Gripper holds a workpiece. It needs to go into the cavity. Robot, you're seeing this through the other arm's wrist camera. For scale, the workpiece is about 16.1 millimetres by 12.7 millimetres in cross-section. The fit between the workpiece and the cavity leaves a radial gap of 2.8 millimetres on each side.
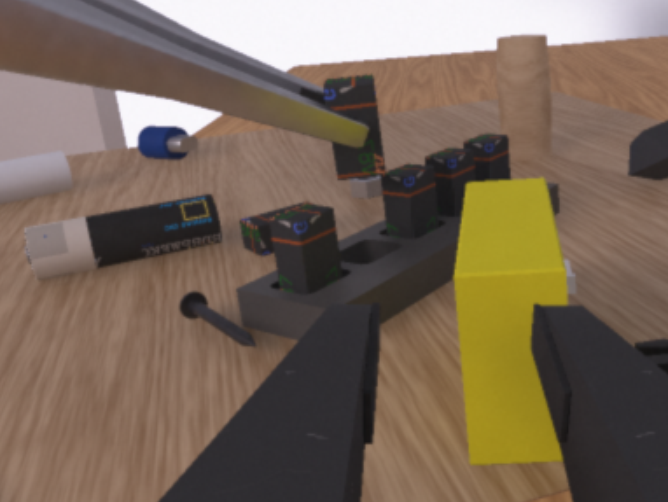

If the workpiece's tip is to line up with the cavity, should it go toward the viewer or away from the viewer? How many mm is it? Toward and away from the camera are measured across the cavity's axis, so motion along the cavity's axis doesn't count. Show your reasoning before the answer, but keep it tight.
Leading end at (361, 171), cavity at (365, 251)
Gap along the axis ≈ 26.8 mm
Pushed straight in, it lands at (370, 246)
Its miss has a component of 4.5 px away from the viewer
Scale that way ≈ 0.94 px/mm
Offset = 4.5 / 0.94 = 4.8 mm
Answer: toward, 4.8 mm
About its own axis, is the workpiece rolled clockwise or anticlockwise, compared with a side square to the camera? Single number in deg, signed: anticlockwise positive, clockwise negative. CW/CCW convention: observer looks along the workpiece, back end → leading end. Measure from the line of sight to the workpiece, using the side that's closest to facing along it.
-2
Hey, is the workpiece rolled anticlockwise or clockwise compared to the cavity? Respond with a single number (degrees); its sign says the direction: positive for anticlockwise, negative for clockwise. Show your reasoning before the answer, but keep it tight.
Across its leading end, its midline runs from (339, 174) to (384, 168)
Matched to the cavity, that would run from (347, 179) to (375, 164)
So it's rolled about 50° clockwise
Answer: -50
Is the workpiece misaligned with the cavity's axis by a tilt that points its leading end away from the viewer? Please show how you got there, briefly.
If it were straight, the workpiece would be seen about 77° from end-on
It's seen about 70° from end-on
Its back end leans 77 - 70 = 7° toward the viewer, so its leading end points away from the viewer
Answer: yes
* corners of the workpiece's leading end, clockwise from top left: (339, 168), (383, 163), (384, 175), (338, 180)
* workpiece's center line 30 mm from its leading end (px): (349, 84)
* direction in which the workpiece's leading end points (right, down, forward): [0.08, 0.91, 0.42]
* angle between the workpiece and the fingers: 63 deg
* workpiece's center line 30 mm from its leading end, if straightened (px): (351, 82)
